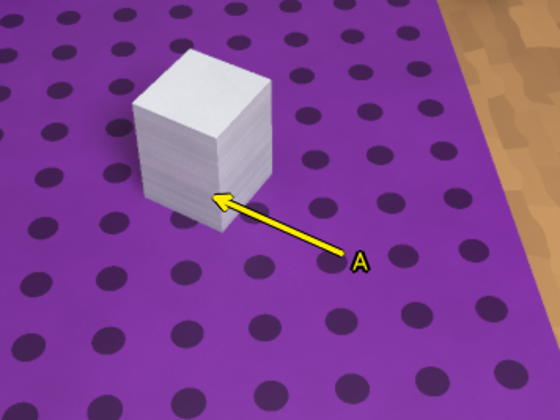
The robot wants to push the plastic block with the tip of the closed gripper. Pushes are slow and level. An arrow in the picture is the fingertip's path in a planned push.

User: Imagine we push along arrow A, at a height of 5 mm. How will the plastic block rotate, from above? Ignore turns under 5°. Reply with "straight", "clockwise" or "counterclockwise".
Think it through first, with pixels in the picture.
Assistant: The push goes from [341, 253] to [216, 197].
In the picture, it goes mostly left.
The center of mass is at [206, 139]. Projected to the push's height, it's at [208, 176].
The push's line passes below the center of mass.
Pushing left, below the center of mass, turns it clockwise.
Answer: clockwise
